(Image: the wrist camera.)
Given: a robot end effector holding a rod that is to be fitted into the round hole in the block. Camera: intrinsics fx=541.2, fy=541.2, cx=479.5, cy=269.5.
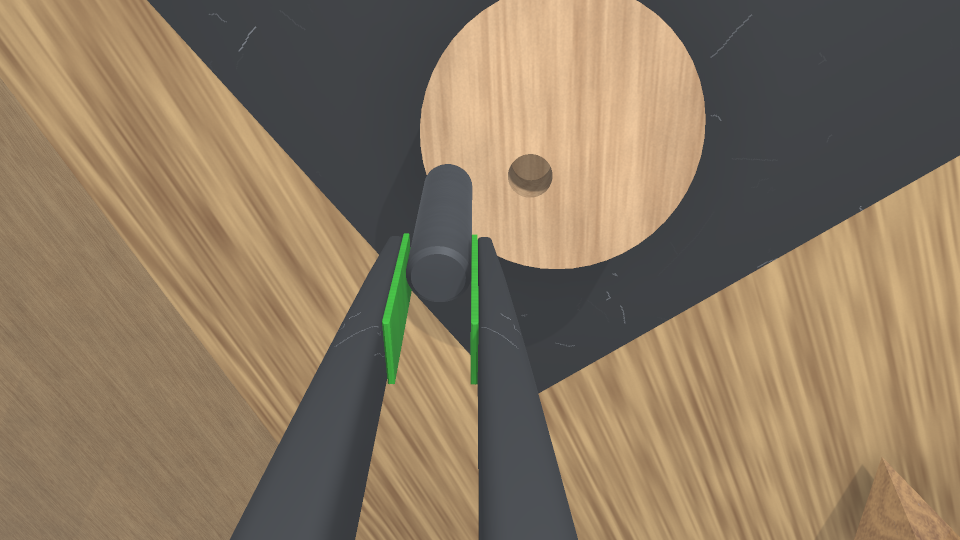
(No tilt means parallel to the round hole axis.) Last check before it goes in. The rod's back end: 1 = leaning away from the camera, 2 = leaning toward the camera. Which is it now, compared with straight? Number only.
1

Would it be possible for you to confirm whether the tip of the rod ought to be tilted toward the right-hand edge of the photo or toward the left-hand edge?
It ought to be tilted toward the right-hand edge.

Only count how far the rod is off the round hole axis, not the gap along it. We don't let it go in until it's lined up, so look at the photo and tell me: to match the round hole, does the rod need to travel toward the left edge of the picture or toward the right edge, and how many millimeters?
Toward the right edge, 24.7 mm

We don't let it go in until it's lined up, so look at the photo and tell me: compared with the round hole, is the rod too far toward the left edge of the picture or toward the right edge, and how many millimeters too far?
Toward the left edge, 24.7 mm

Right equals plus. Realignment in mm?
24.7 mm
